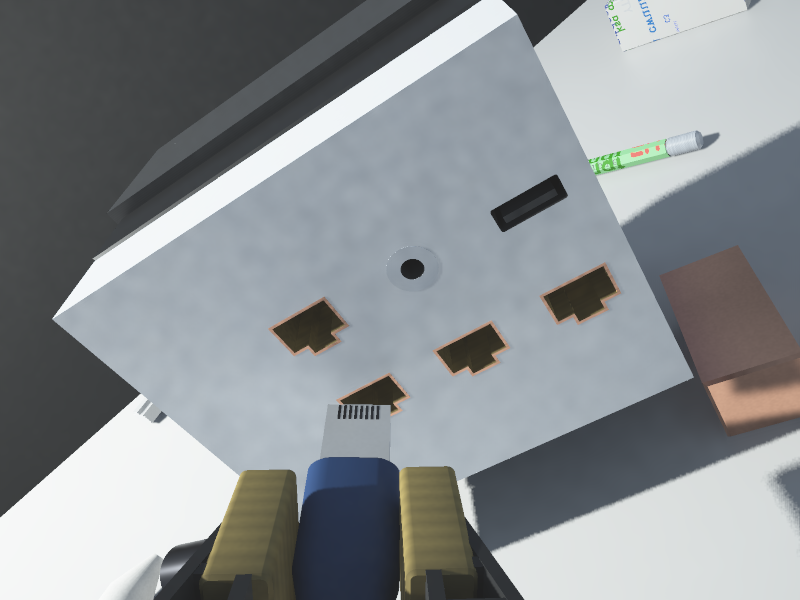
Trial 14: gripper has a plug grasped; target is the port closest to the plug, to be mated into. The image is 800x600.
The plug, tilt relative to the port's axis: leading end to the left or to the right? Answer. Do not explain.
Right
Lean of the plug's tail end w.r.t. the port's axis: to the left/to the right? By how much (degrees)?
Left, 2 degrees
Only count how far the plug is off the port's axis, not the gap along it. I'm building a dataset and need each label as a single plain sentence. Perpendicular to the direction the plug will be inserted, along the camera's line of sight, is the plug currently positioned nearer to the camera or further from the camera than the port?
It is positioned nearer to the camera.
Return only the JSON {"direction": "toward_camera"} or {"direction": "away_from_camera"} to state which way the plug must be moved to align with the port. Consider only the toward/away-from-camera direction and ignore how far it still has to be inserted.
{"direction": "away_from_camera"}
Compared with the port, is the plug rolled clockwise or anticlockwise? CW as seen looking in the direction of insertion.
Clockwise
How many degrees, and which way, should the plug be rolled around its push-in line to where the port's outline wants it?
33° counterclockwise.
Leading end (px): (359, 416)
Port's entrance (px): (373, 398)
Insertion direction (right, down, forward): [-0.03, -0.56, 0.83]
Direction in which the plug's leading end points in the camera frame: [0.01, -0.56, 0.83]
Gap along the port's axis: 9 mm
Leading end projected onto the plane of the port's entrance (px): (360, 385)
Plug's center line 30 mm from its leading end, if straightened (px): (356, 560)
